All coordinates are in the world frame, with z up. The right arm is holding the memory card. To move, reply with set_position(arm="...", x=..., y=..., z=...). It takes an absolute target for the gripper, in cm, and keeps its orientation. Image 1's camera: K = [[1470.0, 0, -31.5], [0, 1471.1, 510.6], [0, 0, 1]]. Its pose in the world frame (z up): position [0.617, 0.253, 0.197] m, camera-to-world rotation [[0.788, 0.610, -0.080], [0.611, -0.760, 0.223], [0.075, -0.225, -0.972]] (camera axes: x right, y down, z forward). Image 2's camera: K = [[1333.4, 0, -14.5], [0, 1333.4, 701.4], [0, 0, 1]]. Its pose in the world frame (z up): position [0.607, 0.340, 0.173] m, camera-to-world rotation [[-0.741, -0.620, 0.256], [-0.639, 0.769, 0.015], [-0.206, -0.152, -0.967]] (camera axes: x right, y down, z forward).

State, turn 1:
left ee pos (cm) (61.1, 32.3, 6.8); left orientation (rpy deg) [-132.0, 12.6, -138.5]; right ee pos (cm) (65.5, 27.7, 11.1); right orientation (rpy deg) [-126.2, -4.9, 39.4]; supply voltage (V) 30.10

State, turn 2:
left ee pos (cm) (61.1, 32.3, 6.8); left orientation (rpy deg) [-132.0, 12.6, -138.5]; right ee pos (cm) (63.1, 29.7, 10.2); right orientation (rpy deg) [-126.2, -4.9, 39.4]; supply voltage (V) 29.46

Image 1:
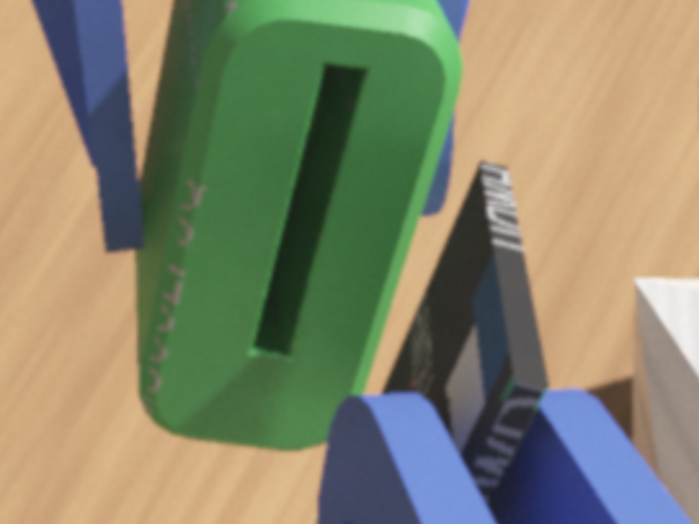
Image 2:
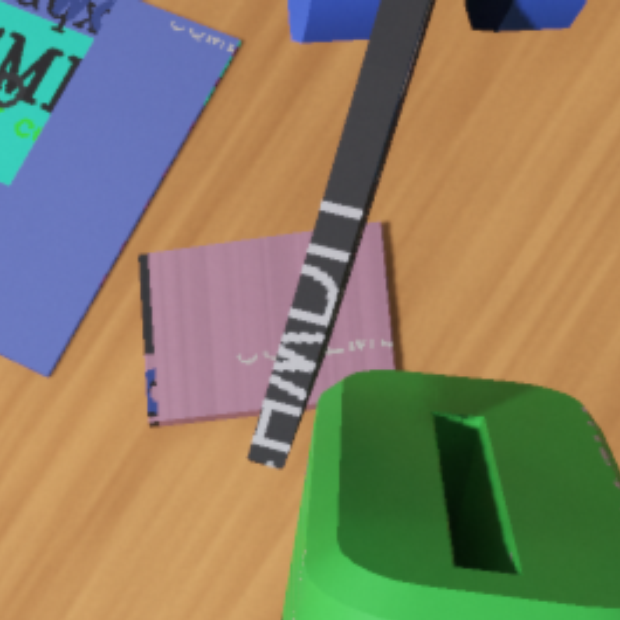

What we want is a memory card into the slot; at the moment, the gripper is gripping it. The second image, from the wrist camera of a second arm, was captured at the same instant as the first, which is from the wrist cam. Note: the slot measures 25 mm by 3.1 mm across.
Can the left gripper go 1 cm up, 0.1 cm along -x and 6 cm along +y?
set_position(arm="left", x=61.0, y=38.3, z=7.8)
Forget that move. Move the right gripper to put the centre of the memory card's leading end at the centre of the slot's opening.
set_position(arm="right", x=61.9, y=29.5, z=10.3)
